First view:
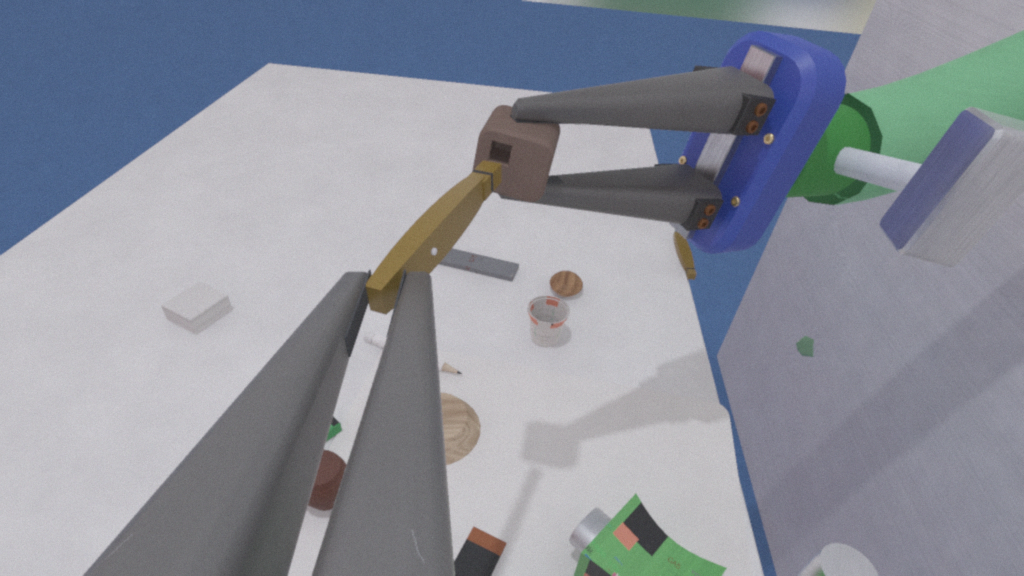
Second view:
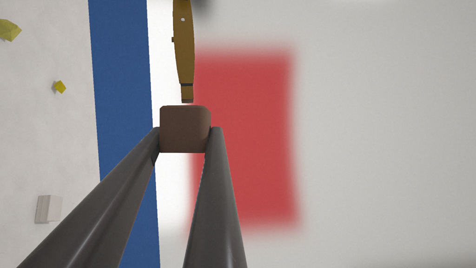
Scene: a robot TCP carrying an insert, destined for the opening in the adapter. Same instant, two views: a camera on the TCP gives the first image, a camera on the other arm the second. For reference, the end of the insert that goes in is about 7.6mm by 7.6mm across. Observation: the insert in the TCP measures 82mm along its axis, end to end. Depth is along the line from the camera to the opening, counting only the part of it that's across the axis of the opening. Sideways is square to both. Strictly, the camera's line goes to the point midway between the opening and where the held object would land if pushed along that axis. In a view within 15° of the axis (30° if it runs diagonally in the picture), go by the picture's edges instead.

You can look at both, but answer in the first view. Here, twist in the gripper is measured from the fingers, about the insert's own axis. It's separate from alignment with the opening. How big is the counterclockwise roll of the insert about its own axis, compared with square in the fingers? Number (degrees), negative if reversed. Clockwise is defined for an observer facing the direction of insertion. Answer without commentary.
1
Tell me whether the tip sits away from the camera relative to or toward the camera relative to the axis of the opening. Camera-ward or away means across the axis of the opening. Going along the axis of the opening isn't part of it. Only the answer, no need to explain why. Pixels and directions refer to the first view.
Away
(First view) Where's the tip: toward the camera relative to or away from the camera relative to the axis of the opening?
Away
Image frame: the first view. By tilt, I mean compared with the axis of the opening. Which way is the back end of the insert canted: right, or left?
It's canted left.
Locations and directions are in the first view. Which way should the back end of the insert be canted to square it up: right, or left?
It should be canted right.
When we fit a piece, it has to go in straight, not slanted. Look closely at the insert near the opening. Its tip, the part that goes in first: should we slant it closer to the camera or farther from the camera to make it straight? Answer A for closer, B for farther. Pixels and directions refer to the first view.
B
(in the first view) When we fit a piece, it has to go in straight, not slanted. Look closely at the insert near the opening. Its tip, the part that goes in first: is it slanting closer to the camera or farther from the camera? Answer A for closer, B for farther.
A
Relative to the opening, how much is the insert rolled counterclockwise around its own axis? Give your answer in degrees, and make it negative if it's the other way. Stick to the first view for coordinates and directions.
12
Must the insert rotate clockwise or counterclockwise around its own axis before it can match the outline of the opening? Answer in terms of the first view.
Clockwise
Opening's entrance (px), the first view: (500, 153)
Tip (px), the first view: (492, 170)
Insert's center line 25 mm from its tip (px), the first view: (464, 201)
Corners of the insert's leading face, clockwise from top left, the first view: (483, 159), (501, 163), (502, 181), (484, 177)
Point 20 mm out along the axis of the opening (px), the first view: (489, 175)
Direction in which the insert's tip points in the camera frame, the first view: [0.37, -0.60, 0.71]
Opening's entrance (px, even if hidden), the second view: (195, 109)
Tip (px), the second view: (187, 101)
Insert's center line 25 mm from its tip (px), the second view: (185, 65)
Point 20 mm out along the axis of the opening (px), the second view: (195, 77)
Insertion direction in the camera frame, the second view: [0.00, 1.00, -0.01]
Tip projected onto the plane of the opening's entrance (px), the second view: (187, 109)
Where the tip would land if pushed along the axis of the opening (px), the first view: (495, 164)
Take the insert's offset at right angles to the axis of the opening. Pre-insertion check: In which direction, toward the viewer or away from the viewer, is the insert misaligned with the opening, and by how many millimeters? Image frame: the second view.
Away from the viewer, 1.7 mm
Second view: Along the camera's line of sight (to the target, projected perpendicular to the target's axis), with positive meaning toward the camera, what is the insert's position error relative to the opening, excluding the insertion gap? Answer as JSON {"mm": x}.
{"mm": -1.7}
